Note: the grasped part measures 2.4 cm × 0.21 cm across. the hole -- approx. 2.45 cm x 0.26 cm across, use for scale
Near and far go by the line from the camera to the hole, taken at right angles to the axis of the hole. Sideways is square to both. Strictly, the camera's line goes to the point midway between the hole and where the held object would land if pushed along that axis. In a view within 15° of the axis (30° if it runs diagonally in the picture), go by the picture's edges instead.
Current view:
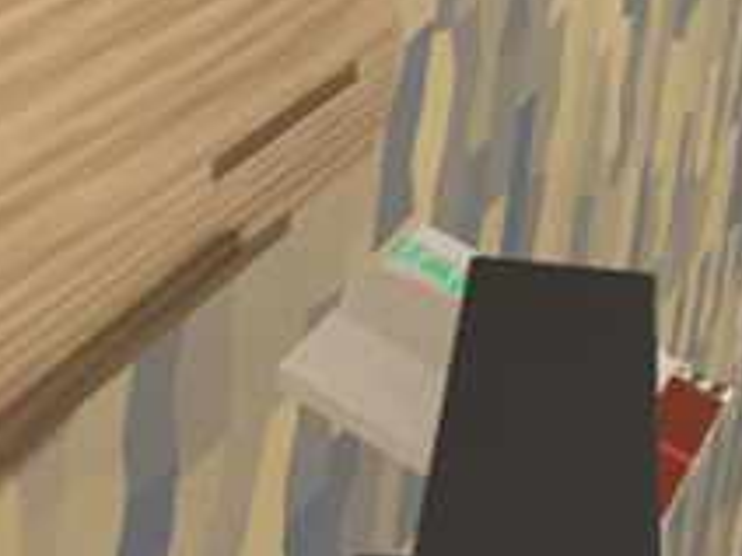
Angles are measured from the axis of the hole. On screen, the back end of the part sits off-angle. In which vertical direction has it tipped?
Down
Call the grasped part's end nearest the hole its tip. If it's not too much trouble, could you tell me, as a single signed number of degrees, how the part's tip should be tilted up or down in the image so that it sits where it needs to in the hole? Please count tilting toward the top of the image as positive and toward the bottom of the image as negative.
-9°
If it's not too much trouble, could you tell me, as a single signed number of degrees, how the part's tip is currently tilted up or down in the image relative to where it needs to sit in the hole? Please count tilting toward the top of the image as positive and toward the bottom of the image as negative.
+9°
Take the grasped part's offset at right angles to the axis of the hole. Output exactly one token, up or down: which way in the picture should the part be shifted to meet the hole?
up
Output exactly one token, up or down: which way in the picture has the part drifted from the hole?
down
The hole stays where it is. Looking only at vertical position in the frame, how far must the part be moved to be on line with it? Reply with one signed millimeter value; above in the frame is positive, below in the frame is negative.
+13.0 mm
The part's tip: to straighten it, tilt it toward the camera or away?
Away, by 7°.
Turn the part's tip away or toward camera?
away
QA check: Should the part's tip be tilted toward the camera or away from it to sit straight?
The tip should be tilted 7° away from the camera.
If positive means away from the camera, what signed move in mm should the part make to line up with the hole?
+1.9 mm
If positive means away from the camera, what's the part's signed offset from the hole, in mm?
-1.9 mm
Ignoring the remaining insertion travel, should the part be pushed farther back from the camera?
Yes.
